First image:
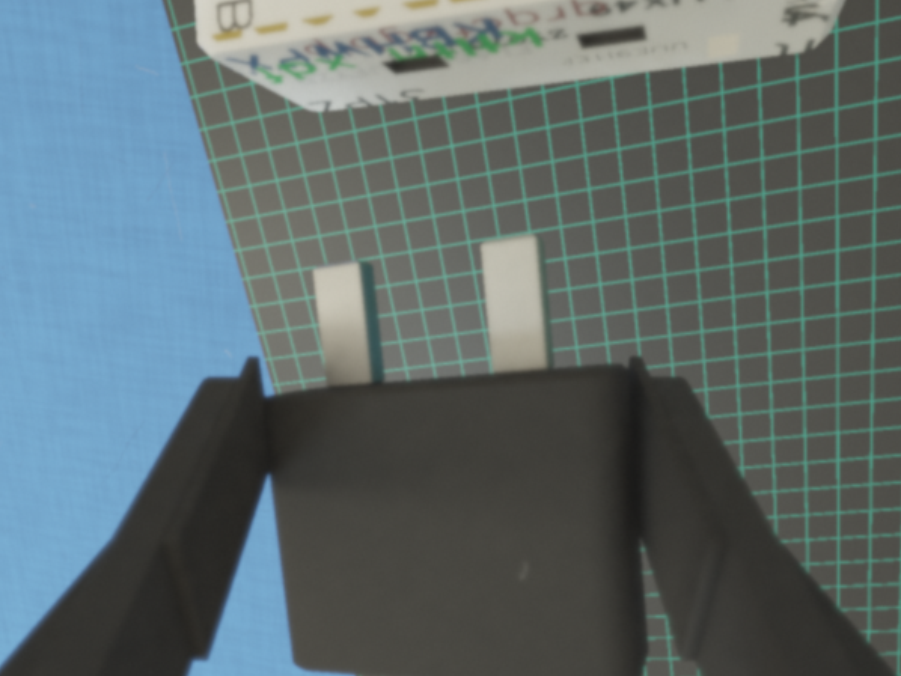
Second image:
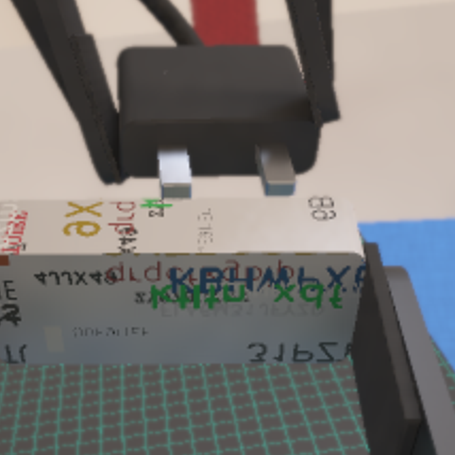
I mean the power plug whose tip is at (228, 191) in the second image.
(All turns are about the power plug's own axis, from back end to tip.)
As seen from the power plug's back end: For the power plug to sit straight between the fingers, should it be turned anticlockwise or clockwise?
clockwise
